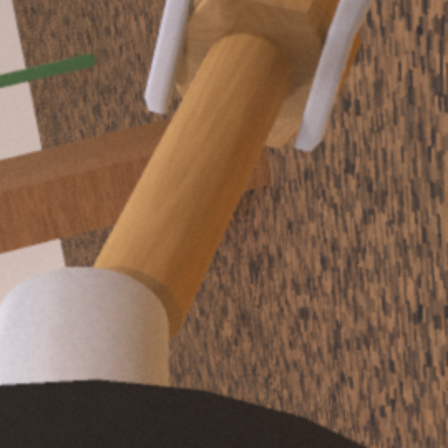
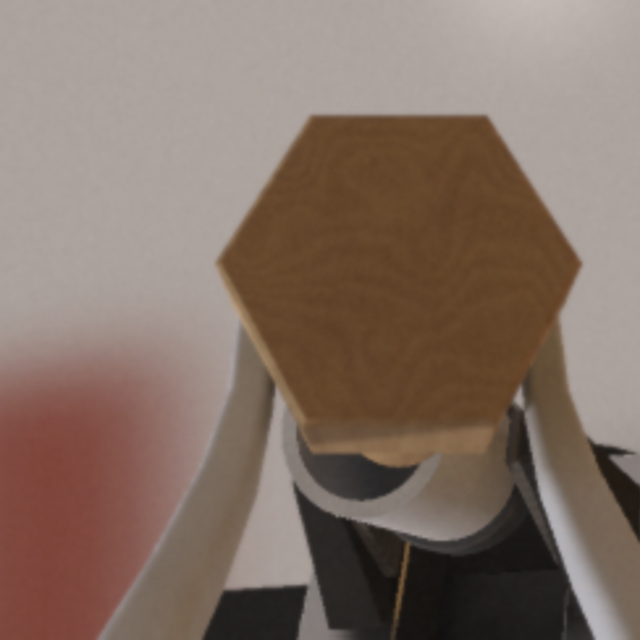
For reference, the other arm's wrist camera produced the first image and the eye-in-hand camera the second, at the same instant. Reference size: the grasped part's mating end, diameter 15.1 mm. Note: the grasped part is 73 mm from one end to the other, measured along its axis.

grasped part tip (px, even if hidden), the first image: (127, 315)
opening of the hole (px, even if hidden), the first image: (82, 326)
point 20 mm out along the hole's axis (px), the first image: (87, 223)
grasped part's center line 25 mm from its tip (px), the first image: (184, 199)
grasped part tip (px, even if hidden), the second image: (398, 408)
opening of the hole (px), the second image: (363, 425)
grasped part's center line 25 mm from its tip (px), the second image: (398, 371)
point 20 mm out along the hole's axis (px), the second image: (303, 400)
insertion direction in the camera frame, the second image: [0.34, 0.39, 0.86]
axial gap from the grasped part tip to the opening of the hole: 3.4 mm
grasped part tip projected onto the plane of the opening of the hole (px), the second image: (407, 412)
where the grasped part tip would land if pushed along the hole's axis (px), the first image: (127, 333)
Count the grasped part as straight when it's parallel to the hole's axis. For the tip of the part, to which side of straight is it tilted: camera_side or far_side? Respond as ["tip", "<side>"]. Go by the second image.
["tip", "far_side"]
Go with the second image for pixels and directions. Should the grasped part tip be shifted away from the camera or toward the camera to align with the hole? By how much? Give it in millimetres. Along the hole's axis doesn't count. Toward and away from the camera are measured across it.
5.1 mm away
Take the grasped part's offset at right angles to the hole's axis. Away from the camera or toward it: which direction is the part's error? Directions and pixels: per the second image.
Toward the camera.
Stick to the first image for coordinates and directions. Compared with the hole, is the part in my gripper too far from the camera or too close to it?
It's too far from the camera.
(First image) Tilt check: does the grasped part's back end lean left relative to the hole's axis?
no
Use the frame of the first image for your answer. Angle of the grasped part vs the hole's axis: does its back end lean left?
no
